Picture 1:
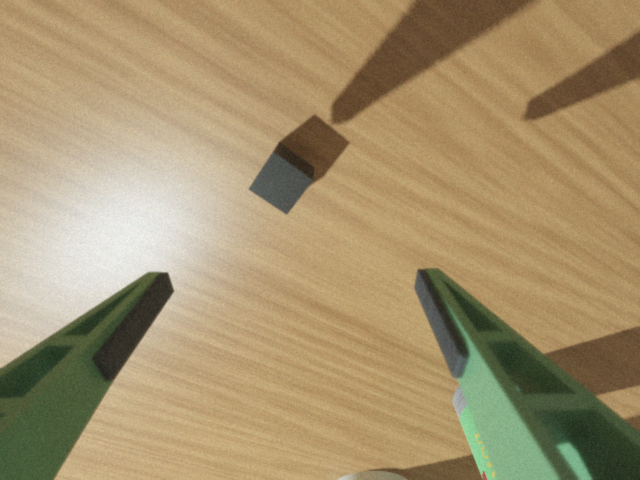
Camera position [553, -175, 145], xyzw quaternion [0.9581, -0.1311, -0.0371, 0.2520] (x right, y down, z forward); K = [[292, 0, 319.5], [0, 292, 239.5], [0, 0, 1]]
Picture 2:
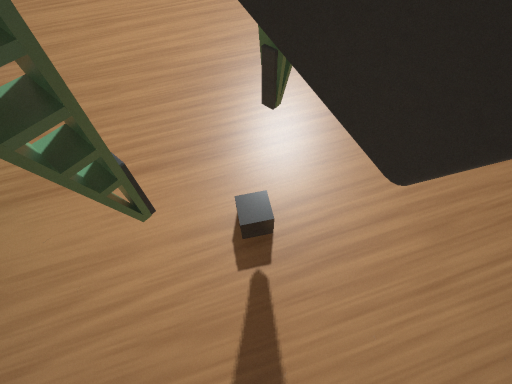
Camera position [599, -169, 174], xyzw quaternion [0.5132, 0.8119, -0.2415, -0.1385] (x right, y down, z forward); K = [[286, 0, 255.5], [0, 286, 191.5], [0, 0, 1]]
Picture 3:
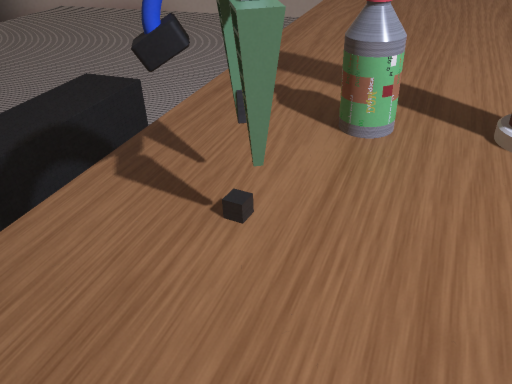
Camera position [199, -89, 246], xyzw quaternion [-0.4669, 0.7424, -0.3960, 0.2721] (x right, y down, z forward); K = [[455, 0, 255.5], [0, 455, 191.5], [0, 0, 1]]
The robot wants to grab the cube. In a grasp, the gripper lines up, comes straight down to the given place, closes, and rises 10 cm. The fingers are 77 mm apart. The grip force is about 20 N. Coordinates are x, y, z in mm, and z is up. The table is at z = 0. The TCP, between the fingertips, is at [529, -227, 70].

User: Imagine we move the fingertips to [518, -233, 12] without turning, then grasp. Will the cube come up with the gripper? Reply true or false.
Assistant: false

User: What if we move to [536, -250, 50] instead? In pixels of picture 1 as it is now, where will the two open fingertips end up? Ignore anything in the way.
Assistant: [238, 290] and [426, 287]

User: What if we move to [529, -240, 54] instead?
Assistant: [208, 282] and [407, 279]

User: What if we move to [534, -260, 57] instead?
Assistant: [240, 320] and [429, 318]

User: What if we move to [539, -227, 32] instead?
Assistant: [233, 219] and [414, 217]

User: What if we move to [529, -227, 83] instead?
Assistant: [152, 308] and [427, 305]

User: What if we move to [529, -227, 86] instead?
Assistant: [146, 316] and [431, 313]
